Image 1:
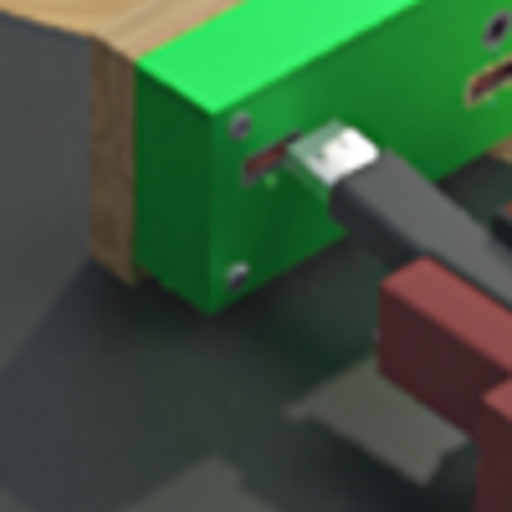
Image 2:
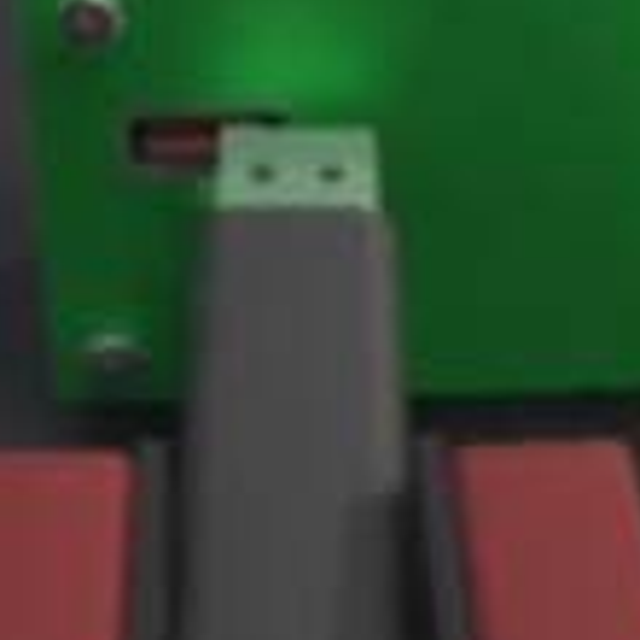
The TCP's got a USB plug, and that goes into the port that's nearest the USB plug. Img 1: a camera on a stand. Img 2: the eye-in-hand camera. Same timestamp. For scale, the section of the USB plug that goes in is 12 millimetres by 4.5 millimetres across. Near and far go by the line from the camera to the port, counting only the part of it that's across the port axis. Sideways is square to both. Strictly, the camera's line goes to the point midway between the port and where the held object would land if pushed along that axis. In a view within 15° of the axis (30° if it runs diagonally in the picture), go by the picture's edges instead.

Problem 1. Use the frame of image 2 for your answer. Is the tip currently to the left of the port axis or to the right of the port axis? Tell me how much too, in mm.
Right, 7.3 mm
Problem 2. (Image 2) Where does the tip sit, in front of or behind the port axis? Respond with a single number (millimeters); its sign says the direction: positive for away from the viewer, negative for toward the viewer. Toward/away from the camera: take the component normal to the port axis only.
-0.6
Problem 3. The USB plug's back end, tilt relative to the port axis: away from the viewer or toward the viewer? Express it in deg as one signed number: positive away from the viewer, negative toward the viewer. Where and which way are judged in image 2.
7
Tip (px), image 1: [310, 142]
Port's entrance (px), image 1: [272, 157]
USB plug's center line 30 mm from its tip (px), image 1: [428, 243]
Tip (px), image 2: [297, 147]
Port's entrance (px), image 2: [206, 142]
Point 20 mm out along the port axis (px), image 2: [202, 299]
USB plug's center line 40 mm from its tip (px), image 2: [291, 570]
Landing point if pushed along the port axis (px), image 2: [296, 134]
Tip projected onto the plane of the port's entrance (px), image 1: [302, 137]
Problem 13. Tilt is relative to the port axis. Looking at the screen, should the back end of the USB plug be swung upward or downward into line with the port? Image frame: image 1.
upward
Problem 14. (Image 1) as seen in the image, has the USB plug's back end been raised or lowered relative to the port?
it's been lowered.
